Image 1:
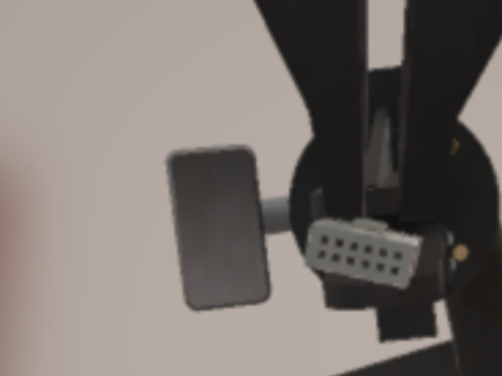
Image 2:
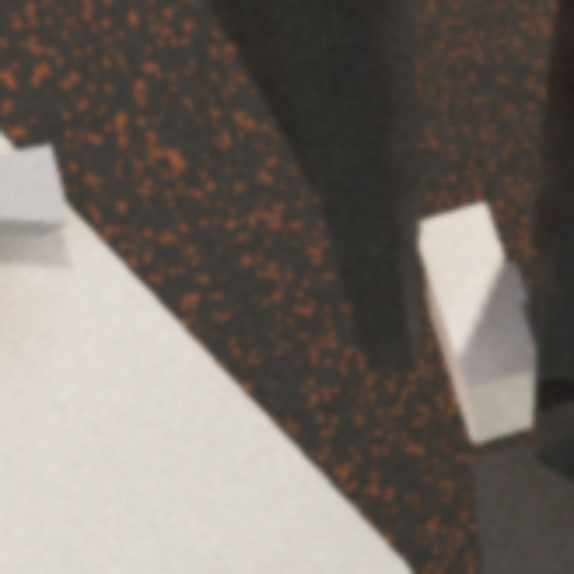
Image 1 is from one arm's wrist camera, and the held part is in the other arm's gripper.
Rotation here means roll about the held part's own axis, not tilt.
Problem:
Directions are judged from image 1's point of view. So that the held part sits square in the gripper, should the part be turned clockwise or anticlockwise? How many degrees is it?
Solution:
19° anticlockwise
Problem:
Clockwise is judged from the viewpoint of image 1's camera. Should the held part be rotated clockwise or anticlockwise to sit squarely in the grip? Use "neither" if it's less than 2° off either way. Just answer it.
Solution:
Anticlockwise
